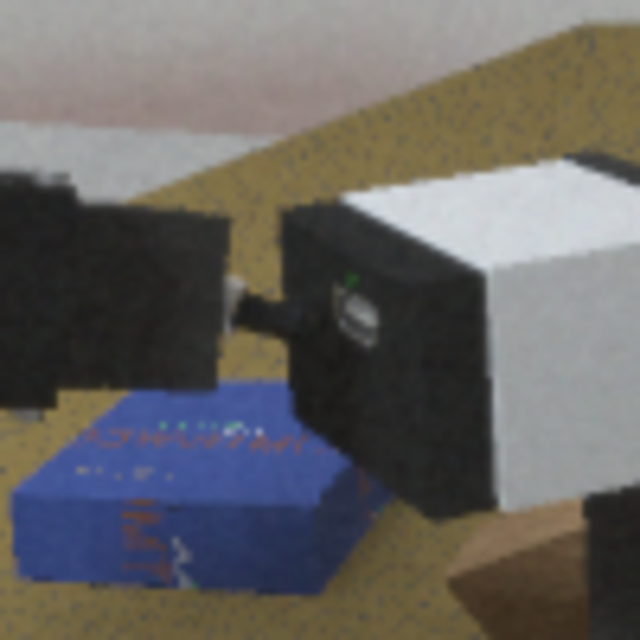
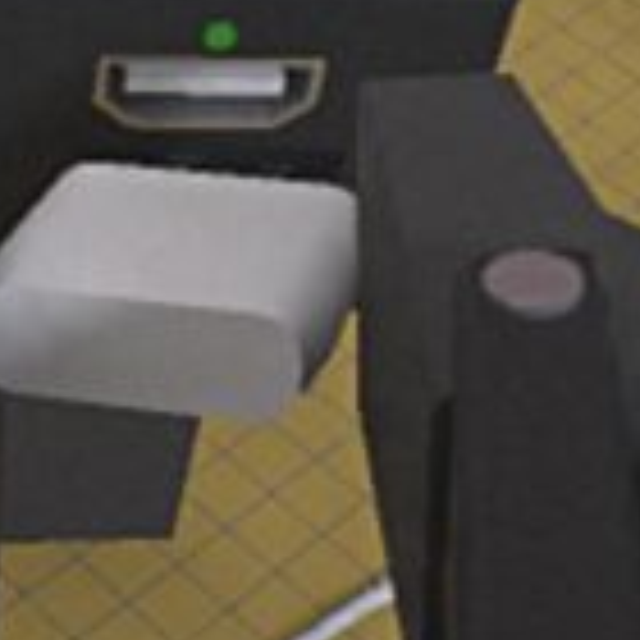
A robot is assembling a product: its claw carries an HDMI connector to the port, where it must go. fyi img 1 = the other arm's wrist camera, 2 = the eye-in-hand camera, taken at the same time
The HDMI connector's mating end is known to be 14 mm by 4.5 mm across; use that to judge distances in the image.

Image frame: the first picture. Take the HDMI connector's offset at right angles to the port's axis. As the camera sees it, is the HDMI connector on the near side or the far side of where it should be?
the near side
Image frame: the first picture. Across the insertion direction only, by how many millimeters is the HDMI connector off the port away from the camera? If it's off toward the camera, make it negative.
-1 mm
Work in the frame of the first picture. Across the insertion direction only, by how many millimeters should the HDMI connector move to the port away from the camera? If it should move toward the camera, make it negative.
+1 mm
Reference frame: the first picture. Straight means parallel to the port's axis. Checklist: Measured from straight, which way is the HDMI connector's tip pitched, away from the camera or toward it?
The tip is pitched 21° toward the camera.
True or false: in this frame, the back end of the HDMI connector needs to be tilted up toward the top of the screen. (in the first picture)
False
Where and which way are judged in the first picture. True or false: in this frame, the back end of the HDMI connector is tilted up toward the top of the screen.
True
